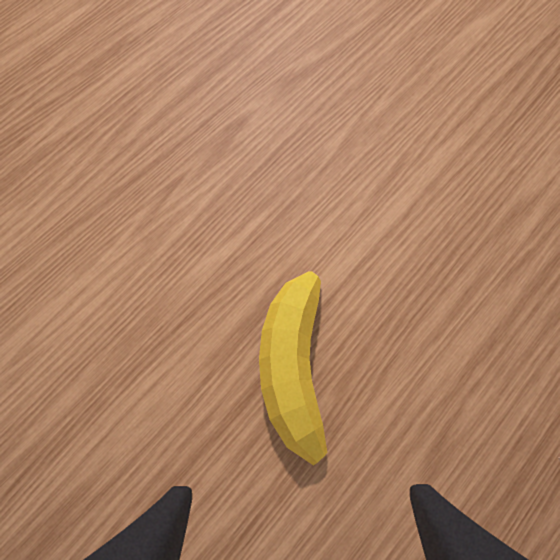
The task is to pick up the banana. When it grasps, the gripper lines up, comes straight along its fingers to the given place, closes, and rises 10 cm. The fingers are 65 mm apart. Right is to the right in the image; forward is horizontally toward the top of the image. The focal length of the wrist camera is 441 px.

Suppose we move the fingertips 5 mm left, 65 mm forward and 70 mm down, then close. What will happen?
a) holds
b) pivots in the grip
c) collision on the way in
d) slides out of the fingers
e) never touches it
e
